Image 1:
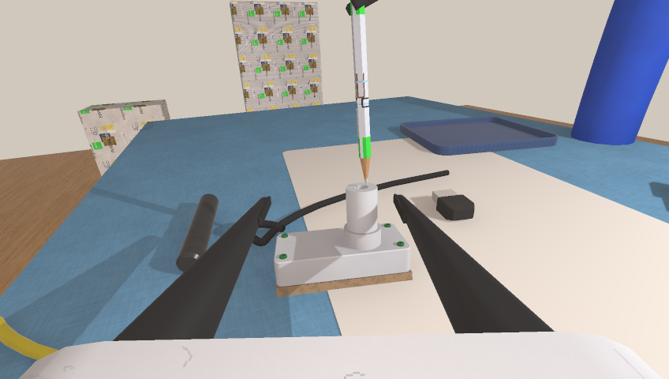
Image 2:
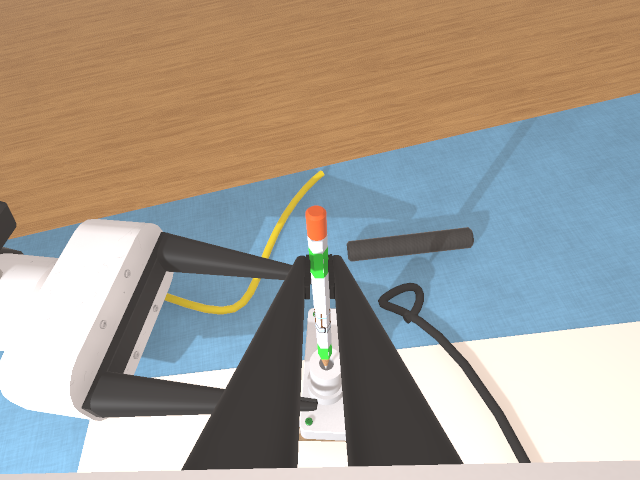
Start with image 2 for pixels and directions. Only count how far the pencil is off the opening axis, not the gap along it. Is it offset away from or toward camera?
Toward
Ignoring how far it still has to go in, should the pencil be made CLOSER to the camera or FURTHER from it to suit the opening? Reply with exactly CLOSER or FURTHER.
FURTHER
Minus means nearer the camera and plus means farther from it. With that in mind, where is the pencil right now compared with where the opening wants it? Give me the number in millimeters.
-3 mm
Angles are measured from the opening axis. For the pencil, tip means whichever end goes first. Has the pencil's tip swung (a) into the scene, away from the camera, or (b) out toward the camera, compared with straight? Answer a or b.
b
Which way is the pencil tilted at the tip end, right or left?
Right
